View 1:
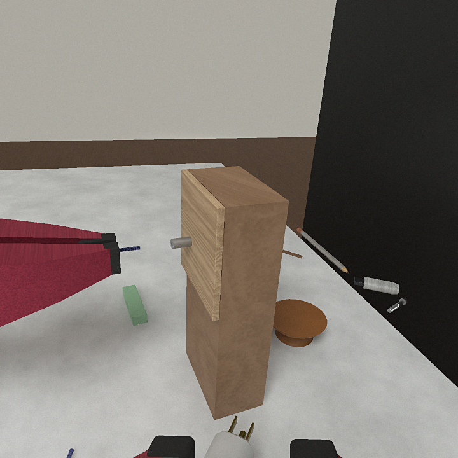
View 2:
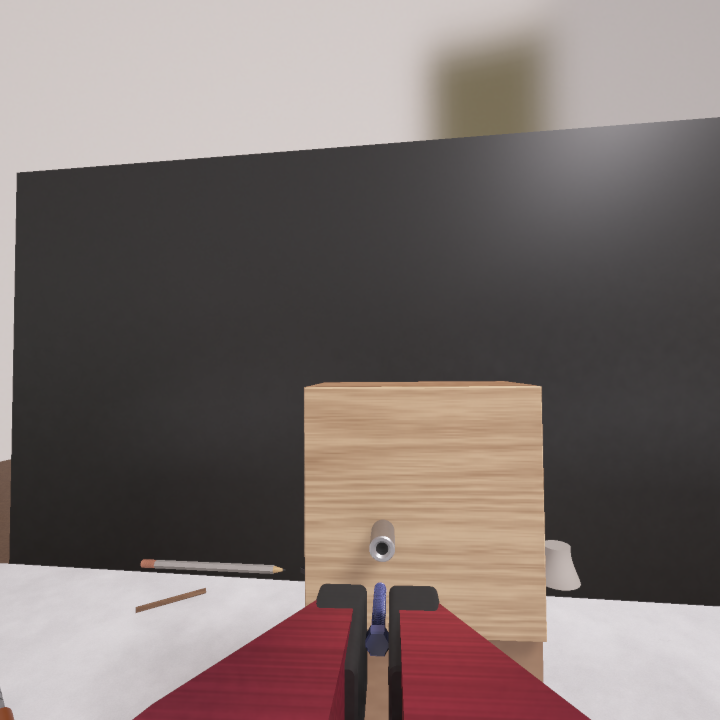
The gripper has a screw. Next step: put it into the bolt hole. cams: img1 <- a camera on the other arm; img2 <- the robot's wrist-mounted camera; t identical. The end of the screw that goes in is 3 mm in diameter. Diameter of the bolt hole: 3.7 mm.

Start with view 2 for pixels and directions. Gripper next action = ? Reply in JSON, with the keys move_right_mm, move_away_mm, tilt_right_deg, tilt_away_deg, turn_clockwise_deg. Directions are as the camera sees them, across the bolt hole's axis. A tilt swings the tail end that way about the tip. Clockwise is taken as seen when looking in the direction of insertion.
{"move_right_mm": -0.1, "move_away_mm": 0.3, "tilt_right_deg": 0, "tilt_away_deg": 0, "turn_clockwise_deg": 0}
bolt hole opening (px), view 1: (171, 243)
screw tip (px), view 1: (140, 247)
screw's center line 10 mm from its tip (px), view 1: (125, 249)
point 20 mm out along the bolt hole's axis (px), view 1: (144, 247)
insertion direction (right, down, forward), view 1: [0.93, -0.11, 0.36]
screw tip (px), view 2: (380, 588)
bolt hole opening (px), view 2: (382, 549)
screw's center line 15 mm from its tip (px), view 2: (378, 624)
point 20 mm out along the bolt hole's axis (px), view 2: (380, 583)
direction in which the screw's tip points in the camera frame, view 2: [0.06, 0.04, 1.00]
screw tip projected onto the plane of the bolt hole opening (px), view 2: (382, 548)
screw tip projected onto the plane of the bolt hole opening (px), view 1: (171, 243)
